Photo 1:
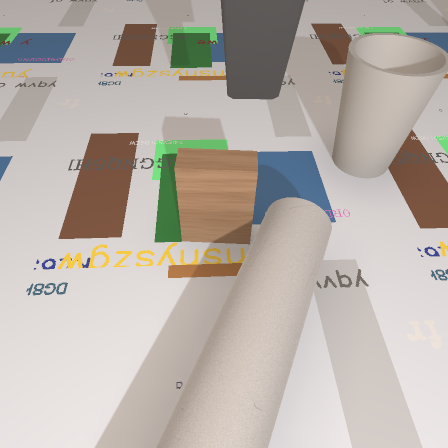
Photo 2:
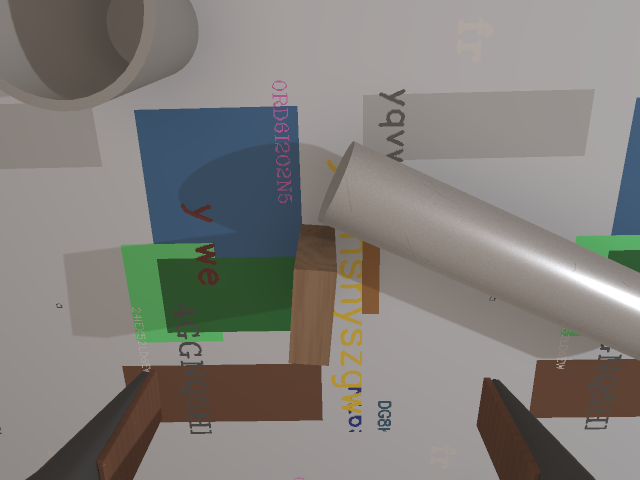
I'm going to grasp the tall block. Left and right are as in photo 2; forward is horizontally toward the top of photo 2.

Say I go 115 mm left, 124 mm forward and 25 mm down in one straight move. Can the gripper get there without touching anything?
Yes
